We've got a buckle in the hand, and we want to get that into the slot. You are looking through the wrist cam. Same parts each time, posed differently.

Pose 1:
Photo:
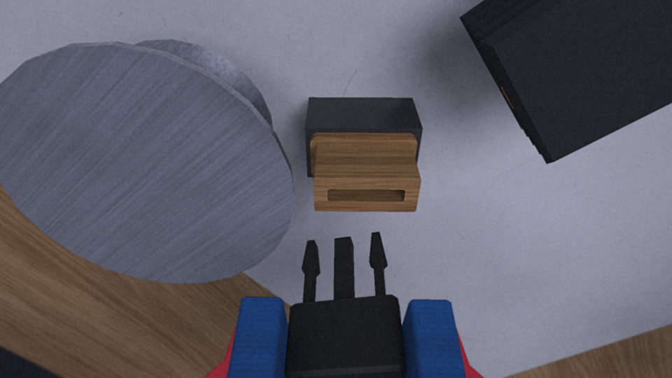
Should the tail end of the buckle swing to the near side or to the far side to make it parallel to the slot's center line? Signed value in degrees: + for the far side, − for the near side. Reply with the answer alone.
-9

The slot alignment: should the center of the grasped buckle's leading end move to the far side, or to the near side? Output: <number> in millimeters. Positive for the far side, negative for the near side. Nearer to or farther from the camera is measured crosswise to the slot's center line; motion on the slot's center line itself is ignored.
-3.8

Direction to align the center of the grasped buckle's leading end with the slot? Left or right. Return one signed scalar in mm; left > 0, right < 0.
-7.3

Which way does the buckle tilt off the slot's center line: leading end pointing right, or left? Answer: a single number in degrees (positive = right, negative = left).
1

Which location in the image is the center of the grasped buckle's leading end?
(344, 240)

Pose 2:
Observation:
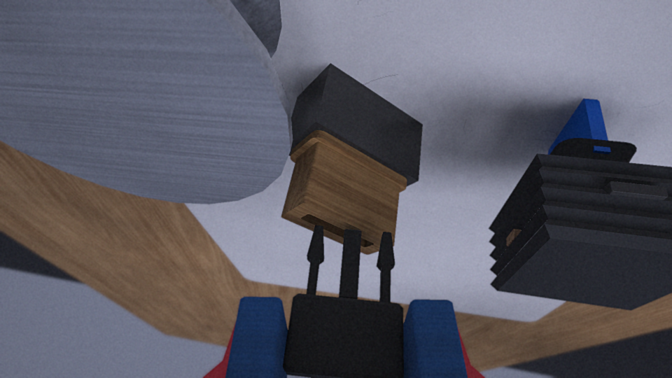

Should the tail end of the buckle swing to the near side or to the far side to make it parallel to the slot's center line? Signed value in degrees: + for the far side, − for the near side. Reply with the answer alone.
3

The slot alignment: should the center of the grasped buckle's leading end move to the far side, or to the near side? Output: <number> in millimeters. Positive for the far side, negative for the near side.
5.0

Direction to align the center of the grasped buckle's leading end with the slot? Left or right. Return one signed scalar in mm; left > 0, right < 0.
4.0

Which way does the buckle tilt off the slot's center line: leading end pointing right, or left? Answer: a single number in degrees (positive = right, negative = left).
-4

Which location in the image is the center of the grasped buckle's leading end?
(352, 232)

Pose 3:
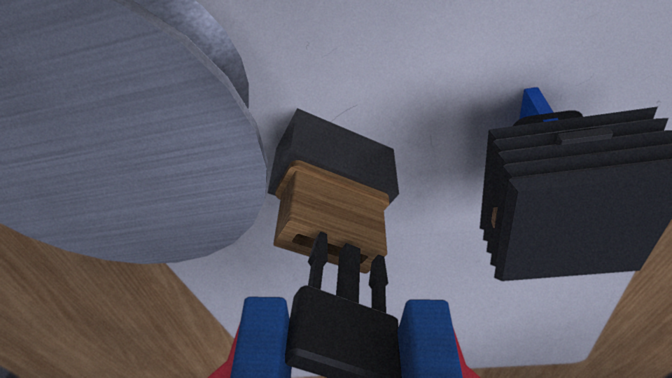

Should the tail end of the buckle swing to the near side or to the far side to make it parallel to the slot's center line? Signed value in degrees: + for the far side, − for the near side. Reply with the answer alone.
6

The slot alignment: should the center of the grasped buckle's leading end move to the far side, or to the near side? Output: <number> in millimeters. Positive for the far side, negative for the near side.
3.0

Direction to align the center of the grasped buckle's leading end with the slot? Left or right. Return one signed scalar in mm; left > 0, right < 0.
5.7

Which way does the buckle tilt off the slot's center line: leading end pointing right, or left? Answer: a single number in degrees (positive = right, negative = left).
3

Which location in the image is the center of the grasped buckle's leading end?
(349, 248)

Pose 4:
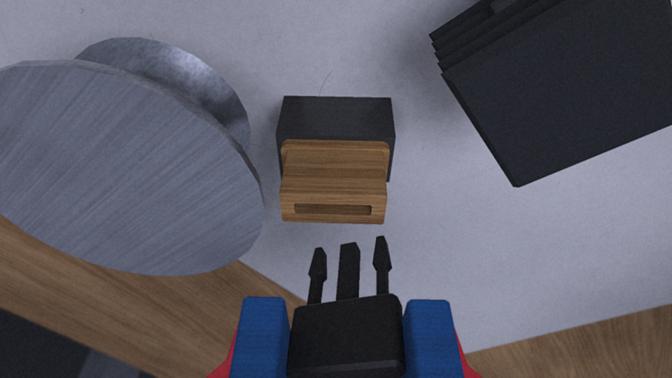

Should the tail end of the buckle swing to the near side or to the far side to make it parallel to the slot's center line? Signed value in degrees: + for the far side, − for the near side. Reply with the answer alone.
4

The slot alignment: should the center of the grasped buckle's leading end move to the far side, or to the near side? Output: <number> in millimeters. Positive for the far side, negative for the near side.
-2.0

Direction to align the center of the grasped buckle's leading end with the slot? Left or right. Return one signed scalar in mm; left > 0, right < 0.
5.6

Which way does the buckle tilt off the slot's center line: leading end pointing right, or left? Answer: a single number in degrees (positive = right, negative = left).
3

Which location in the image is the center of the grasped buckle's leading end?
(350, 246)

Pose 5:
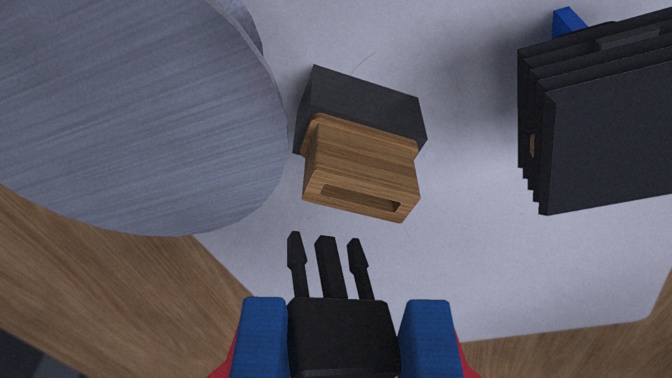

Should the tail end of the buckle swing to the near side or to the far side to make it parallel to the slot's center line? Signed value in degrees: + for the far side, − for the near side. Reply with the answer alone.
-4

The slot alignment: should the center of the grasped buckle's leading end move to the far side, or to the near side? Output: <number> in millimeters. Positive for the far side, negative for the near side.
-5.6

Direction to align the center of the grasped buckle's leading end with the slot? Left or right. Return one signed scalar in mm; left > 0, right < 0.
-10.7

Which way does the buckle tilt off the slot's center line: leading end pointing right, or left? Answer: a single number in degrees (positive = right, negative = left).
-11

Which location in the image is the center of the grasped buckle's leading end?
(324, 238)

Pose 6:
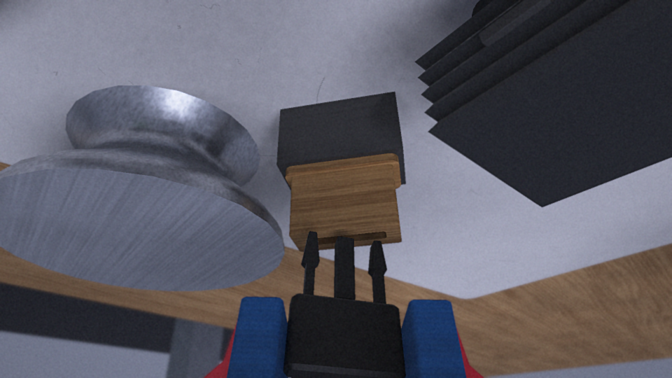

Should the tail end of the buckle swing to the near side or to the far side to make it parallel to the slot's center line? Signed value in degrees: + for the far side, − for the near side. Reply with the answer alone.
11

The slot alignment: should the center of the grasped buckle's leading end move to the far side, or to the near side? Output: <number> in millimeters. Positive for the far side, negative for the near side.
5.1

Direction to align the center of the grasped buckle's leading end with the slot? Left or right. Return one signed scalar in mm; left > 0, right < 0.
-0.7

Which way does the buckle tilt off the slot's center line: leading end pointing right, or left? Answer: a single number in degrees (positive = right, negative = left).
2

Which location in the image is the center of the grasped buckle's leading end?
(344, 240)

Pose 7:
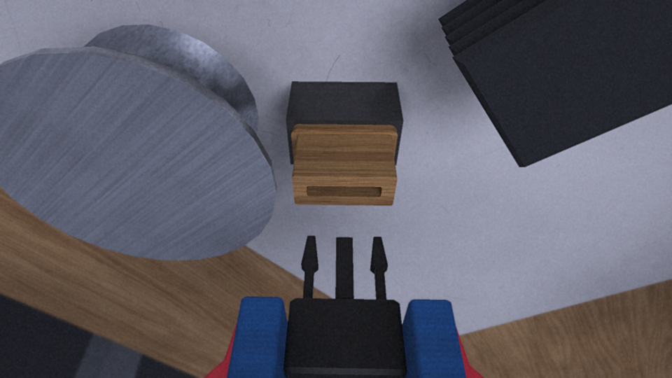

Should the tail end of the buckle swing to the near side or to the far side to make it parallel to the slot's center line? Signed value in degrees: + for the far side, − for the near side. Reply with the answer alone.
0

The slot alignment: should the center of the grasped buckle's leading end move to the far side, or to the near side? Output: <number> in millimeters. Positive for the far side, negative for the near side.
0.0

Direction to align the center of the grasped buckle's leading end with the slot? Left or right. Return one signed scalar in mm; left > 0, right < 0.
0.0

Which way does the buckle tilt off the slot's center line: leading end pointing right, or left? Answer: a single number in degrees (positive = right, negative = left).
0

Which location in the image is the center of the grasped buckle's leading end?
(344, 240)

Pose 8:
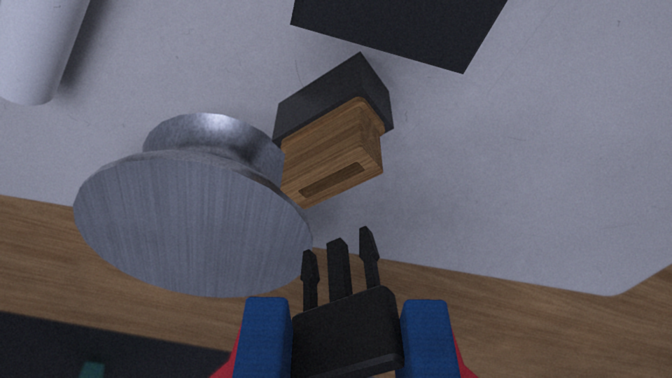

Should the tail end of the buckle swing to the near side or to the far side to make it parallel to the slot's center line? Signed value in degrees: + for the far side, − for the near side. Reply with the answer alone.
2

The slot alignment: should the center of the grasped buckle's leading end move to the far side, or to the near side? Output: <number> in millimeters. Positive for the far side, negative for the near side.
-1.8

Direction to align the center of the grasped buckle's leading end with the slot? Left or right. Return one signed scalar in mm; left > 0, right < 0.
2.4

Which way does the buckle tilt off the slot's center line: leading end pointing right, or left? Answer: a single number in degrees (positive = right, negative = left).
-4

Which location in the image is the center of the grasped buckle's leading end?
(337, 242)
